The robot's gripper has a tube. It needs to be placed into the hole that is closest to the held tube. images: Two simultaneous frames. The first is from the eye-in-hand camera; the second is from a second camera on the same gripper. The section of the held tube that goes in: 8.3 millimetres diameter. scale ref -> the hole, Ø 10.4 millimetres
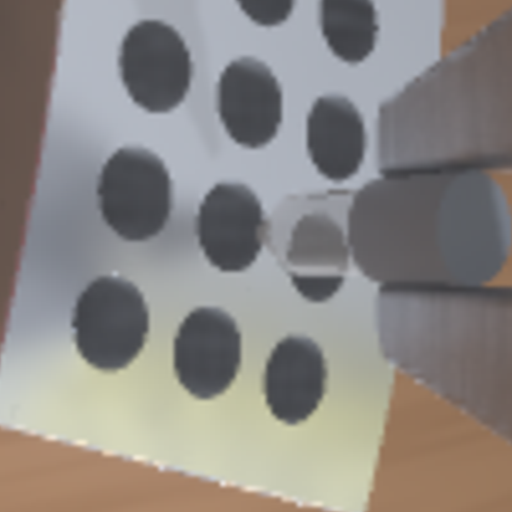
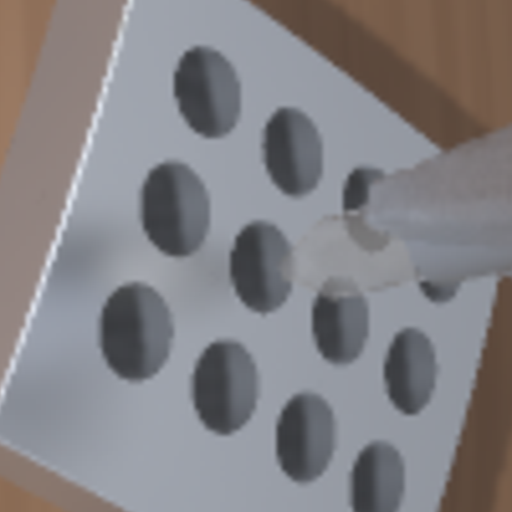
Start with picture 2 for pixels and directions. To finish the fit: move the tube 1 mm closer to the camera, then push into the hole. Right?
No. That move goes the wrong way. Tilt the tube's rear end 5° down in the image, pivoting on its tip. Shift the tube 1 mm farther from the camera. Then guide it straight in.

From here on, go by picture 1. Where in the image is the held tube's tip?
[263, 234]

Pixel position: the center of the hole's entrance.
[231, 226]

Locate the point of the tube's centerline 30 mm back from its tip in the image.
[426, 229]

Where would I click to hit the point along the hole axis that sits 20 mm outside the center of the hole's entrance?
[341, 222]

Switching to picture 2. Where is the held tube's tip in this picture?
[285, 269]

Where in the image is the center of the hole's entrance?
[262, 266]

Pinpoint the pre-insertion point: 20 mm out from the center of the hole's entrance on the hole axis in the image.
[383, 253]

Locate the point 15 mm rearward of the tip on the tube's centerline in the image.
[378, 246]

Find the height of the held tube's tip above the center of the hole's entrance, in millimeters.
5 mm

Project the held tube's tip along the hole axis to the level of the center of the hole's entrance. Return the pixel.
[256, 272]

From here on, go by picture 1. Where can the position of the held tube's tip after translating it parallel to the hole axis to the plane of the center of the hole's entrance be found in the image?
[237, 234]

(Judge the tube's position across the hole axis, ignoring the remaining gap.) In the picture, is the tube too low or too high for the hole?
It's too low in the picture.

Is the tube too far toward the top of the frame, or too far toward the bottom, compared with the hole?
Too far toward the bottom
